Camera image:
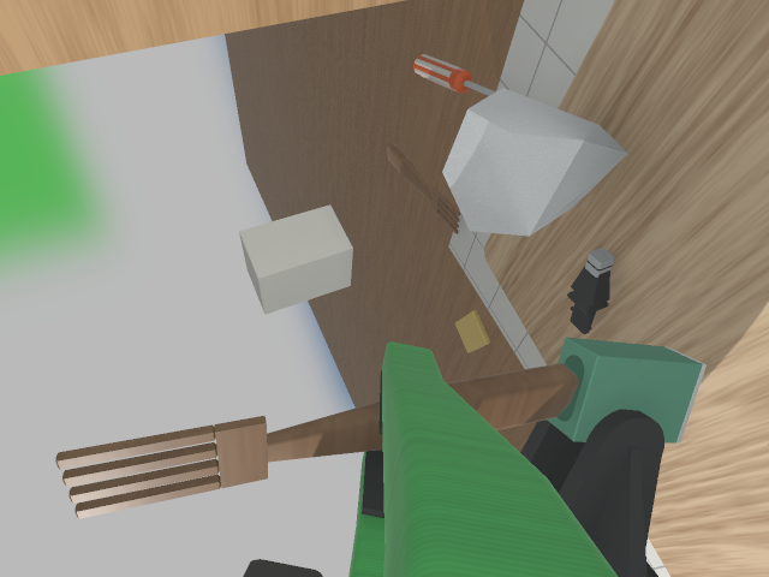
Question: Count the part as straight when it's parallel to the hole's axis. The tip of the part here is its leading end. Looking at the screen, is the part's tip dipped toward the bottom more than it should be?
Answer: No
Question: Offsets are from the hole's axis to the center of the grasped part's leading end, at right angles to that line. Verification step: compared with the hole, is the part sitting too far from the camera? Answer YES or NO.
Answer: NO
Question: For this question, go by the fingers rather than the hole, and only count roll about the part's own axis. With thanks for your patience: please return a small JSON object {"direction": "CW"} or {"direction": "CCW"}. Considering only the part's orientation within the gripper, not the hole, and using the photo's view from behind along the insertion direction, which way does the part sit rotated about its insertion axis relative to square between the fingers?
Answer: {"direction": "CW"}
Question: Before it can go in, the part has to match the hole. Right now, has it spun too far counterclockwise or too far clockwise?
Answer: clockwise
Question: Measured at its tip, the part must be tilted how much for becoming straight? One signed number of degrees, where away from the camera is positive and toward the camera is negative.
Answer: +5°
